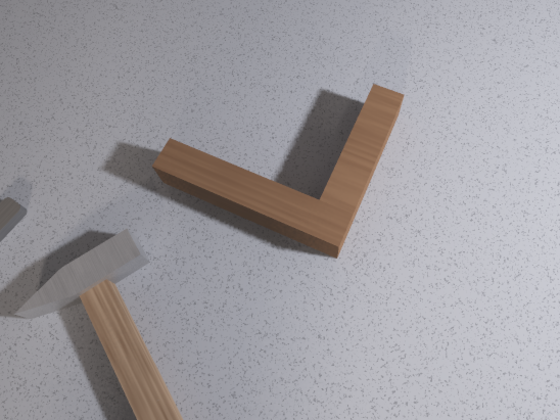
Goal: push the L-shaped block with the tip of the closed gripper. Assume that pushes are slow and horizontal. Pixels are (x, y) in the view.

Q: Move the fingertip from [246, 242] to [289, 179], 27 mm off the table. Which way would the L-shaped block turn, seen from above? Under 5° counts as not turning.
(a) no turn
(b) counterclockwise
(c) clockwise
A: a
